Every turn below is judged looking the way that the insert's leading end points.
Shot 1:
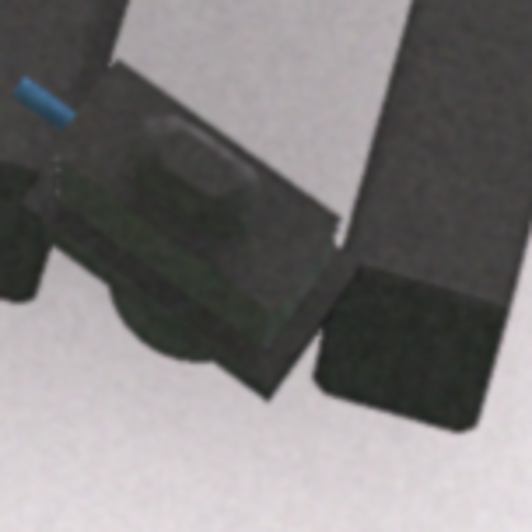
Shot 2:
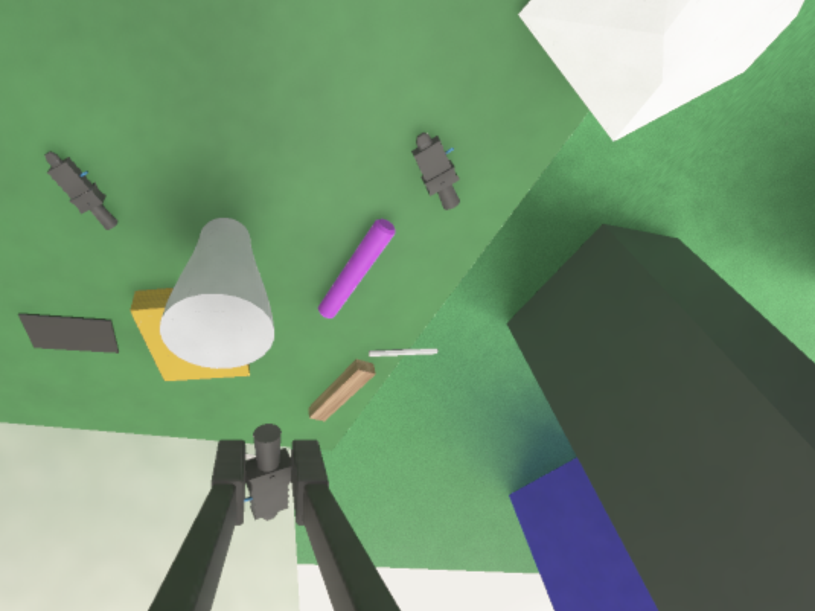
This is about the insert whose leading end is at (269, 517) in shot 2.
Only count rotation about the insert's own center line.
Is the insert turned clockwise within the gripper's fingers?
No

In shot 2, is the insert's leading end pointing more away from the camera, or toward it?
Away

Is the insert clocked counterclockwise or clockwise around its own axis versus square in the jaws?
Counterclockwise
